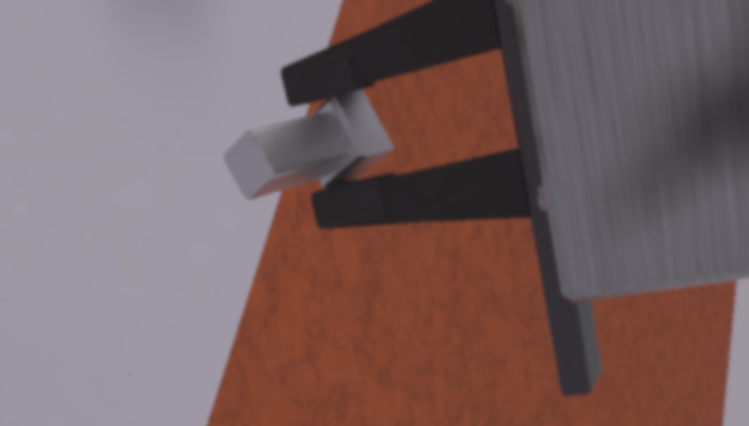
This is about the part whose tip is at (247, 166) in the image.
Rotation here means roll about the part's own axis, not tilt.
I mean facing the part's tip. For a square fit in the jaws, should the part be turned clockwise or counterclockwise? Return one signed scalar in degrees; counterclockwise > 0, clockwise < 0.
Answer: -21

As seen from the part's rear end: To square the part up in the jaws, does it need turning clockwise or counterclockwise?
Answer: counterclockwise

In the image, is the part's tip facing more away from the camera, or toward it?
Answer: toward
